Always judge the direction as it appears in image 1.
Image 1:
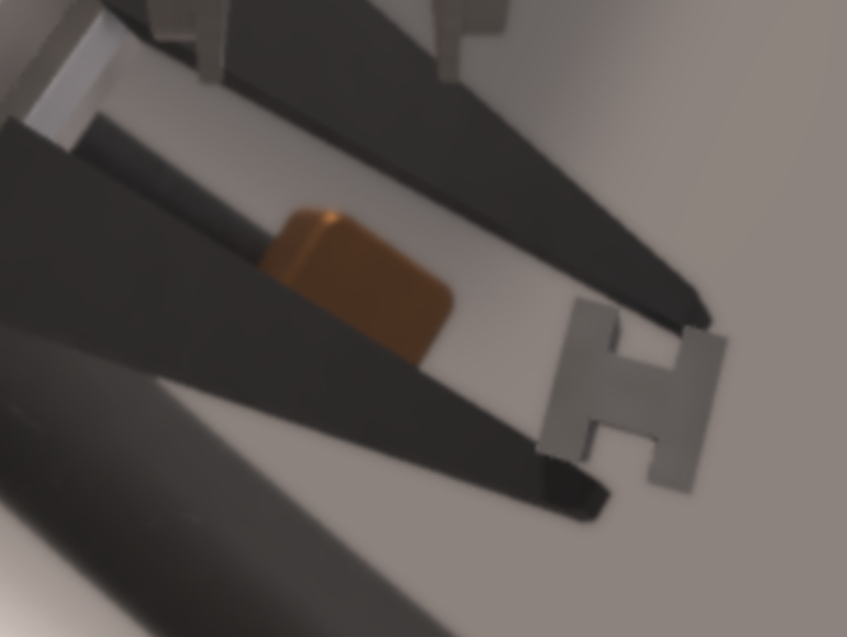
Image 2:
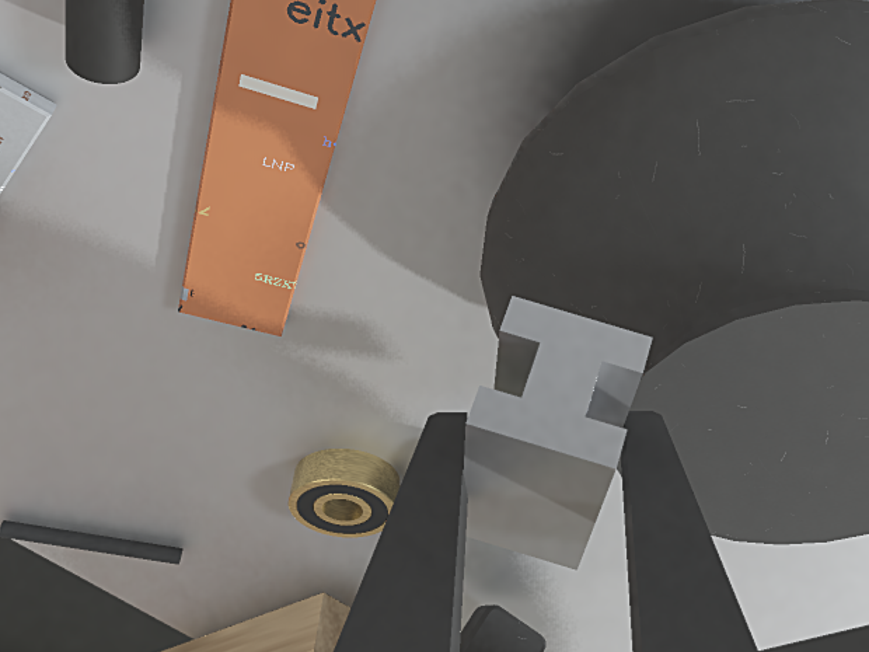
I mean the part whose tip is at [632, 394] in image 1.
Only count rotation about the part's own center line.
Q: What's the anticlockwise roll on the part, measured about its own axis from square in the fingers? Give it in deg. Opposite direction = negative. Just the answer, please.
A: 16
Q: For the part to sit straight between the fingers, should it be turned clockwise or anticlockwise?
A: Clockwise
